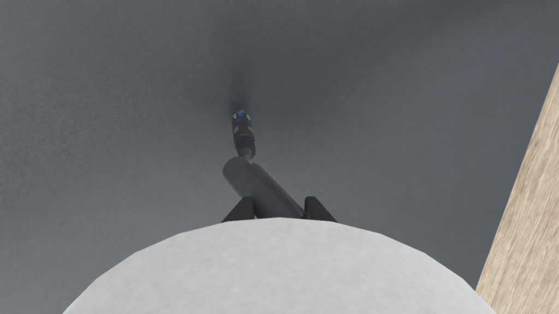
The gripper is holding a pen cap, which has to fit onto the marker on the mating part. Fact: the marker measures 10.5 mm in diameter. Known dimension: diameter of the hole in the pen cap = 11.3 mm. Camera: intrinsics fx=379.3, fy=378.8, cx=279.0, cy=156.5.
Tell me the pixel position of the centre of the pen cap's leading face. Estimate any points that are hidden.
[235, 168]
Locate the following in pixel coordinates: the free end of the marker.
[247, 157]
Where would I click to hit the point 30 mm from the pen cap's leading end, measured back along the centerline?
[265, 203]
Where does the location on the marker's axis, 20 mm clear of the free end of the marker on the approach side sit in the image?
[251, 174]
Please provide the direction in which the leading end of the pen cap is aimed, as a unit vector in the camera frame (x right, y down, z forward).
[-0.50, -0.45, 0.74]
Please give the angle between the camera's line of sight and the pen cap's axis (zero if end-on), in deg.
39 degrees
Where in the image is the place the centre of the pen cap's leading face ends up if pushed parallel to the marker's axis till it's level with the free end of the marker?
[234, 157]
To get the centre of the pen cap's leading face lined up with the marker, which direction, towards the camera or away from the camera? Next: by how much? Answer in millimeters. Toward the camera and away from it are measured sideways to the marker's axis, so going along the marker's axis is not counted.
away, 0.7 mm
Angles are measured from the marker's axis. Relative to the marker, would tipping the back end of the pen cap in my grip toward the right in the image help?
No
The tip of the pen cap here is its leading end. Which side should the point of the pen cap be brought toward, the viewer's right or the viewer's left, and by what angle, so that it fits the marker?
The viewer's right, 21°
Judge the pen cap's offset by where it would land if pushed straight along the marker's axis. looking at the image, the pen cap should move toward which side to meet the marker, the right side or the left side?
the right side
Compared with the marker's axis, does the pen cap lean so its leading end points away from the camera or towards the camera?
towards
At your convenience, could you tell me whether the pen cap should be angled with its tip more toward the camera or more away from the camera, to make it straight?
Away
